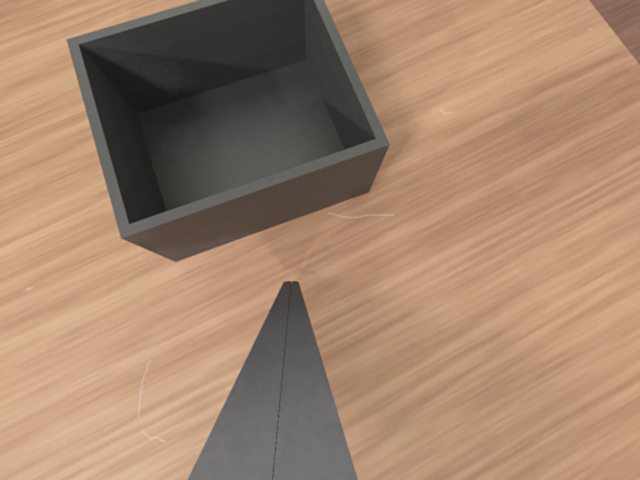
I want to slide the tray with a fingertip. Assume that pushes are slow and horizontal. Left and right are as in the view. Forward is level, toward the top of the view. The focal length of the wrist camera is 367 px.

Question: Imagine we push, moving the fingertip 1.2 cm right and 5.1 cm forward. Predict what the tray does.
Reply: It slides, and turns counterclockwise by about 10° (seen from above).

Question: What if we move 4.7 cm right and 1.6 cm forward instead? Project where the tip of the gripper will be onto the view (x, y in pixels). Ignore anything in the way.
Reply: (390, 252)

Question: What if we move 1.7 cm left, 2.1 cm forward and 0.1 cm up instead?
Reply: (256, 241)
